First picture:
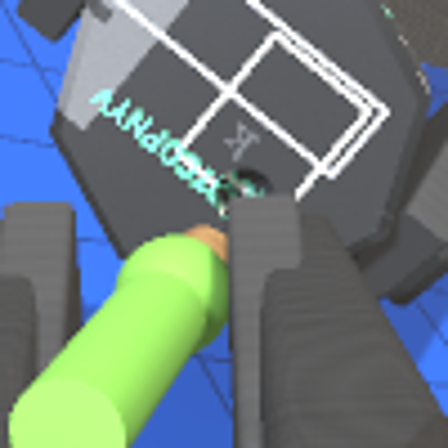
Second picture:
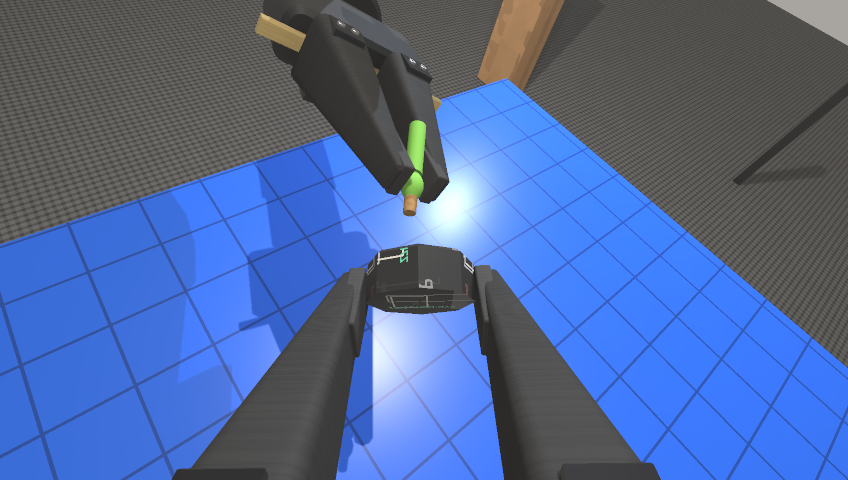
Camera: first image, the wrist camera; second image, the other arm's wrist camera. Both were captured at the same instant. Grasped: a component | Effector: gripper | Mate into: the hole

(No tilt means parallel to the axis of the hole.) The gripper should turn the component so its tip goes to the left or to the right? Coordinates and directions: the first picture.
So the tip goes to the left.

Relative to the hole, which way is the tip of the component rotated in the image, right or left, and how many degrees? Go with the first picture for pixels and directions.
Right, 6 degrees

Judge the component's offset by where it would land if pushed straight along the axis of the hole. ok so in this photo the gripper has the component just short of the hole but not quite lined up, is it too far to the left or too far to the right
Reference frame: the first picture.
too far to the left
